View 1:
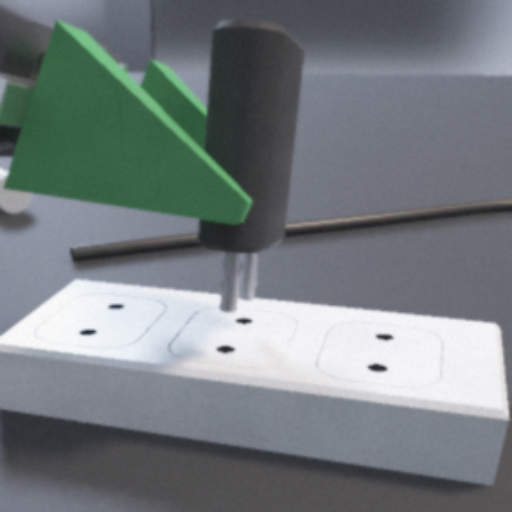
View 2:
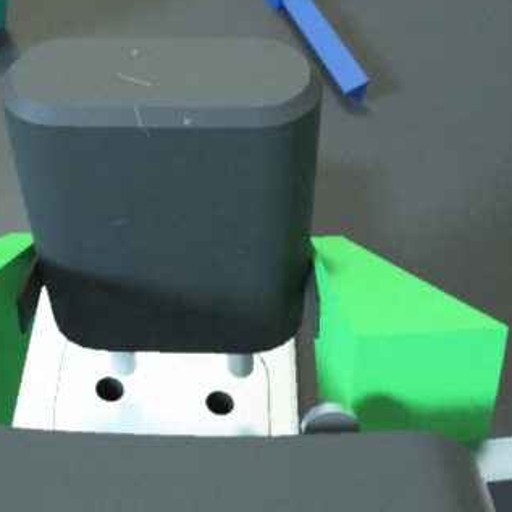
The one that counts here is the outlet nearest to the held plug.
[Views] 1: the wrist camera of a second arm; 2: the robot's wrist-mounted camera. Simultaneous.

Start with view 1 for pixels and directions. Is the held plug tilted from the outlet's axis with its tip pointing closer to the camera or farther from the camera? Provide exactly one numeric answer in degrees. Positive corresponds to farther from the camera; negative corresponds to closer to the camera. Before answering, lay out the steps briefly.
If it were straight, the held plug would be seen about 69° from end-on
It's seen about 80° from end-on
Its top leans 80 - 69 = 11° farther from the camera, so its tip points closer to the camera
Final answer: -11
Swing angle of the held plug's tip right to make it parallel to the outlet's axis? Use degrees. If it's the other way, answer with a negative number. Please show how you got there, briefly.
Tip at [237, 305]
50 mm back along its center line: [256, 90]
If it were straight, that would be at [241, 90]
The difference has a component of 15.7 px right
At about 4.45 px/mm, that's 15.7 / 4.45 = 3.5 mm
Its top leans asin(3.5 / 50) = 4° that way, so its tip points left
Final answer: 4
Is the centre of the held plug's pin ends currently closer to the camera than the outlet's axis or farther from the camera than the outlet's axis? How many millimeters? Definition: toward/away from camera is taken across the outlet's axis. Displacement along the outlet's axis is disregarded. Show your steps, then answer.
View 1: tip at [237, 305], outlet at [235, 334]
View 2: tip at [182, 368], outlet at [165, 396]
Let g be the gap along the axis, d the offset away from view 1's camera, and s the offset to the right in view 1
s ≈ 0.4 mm
In view 1 it looks 7.2 mm out along the axis: 0.92 g + 0.4 d = 7.2
In view 2 it looks 1.5 mm across the axis (right is positive): -0.91 d - 0.42 s = 1.5
Solving: g = 8.6 mm, d = -1.8 mm
Final answer: 1.8 mm closer
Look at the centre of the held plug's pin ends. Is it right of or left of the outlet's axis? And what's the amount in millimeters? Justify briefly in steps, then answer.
Tip at [237, 305], outlet at [235, 334]
Gap along the axis ≈ 8.7 mm
Pushed straight in, it lands at [236, 337]
Its miss has a component of 1.5 px right
Scale that way ≈ 3.83 px/mm
Offset = 1.5 / 3.83 = 0.4 mm
Final answer: 0.4 mm right
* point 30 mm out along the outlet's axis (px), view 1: [237, 219]
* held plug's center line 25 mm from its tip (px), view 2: [174, 274]
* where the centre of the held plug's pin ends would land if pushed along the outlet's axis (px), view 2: [174, 393]
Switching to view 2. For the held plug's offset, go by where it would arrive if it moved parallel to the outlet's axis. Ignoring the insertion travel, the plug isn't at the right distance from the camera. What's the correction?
Bring it closer to the camera.
